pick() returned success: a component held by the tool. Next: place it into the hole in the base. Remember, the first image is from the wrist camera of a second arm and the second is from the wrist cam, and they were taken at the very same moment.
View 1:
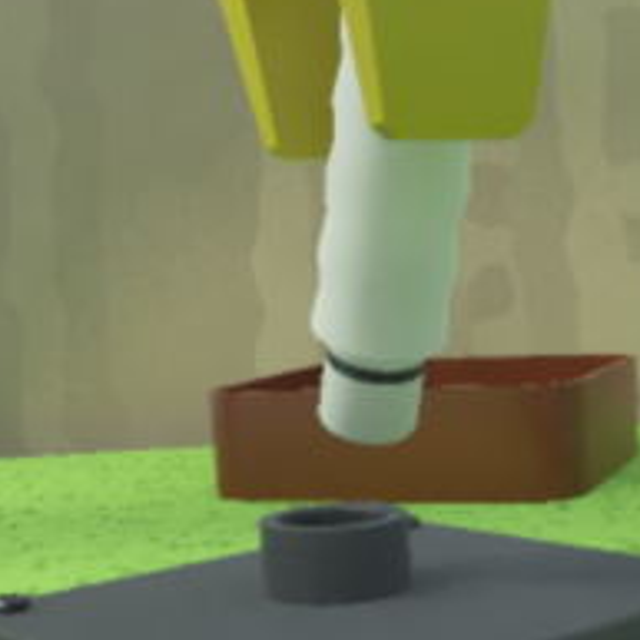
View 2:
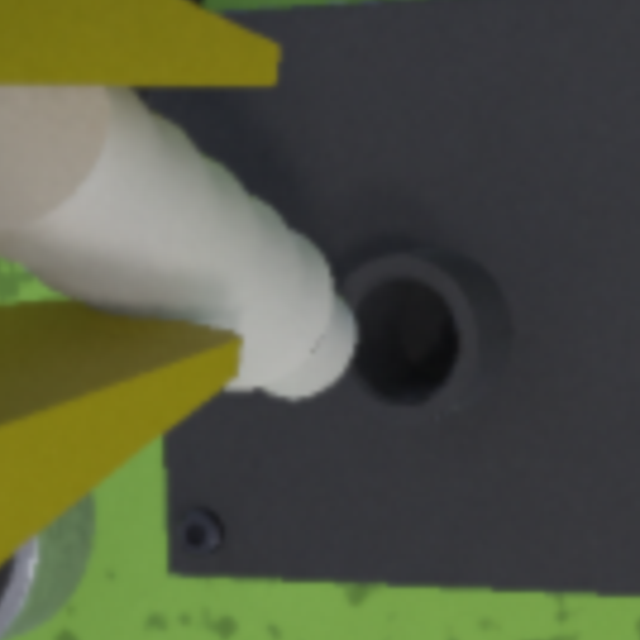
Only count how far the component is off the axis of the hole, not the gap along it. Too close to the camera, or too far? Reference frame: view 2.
Too far.

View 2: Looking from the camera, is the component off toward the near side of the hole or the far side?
Far side

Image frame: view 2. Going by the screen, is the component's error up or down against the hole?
The error is up on the screen.

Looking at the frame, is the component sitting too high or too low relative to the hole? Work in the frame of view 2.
Too high

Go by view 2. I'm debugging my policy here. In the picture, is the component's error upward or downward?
Upward

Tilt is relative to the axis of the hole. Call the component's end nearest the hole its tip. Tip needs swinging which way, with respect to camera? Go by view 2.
Toward the camera.

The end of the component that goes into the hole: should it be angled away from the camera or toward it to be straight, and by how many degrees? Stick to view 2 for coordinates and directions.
Toward the camera, 12°

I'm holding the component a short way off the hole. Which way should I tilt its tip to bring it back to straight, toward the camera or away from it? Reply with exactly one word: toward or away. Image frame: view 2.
toward

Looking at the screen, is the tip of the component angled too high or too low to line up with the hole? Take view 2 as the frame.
Too low

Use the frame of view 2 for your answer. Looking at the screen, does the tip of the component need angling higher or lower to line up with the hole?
Higher
